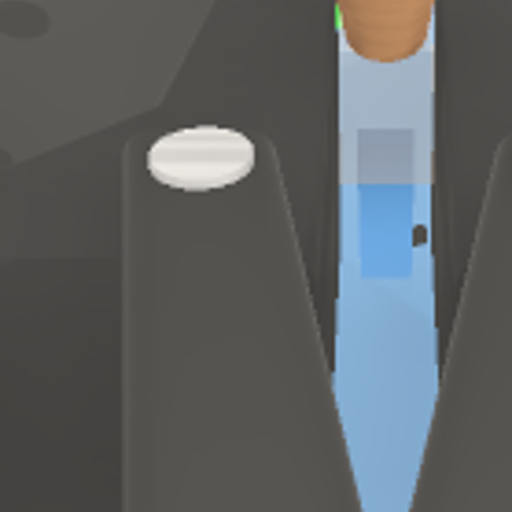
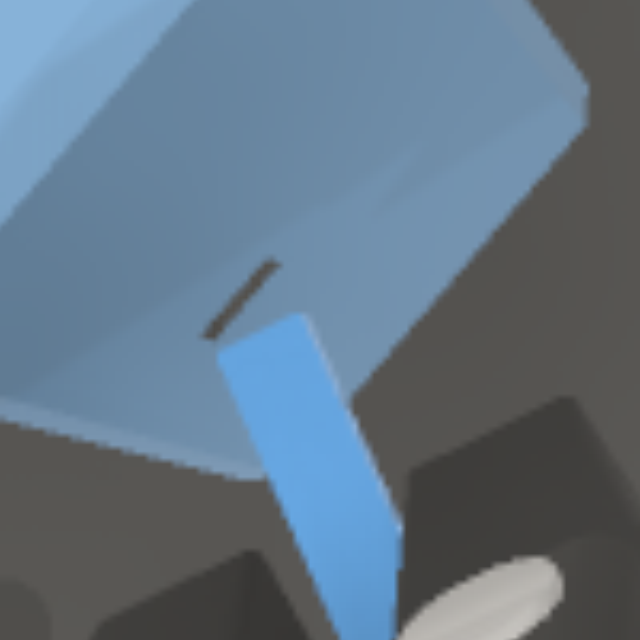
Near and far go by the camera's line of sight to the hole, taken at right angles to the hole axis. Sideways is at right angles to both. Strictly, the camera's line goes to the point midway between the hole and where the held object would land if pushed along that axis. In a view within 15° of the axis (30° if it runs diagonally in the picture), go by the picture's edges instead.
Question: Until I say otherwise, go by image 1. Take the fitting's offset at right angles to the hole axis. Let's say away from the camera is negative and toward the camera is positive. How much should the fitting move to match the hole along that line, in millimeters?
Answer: -3.7 mm
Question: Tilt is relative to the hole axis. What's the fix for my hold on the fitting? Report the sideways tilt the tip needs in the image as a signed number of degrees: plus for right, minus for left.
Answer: 20°
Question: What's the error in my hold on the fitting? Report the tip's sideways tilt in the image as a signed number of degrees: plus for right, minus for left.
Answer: -20°
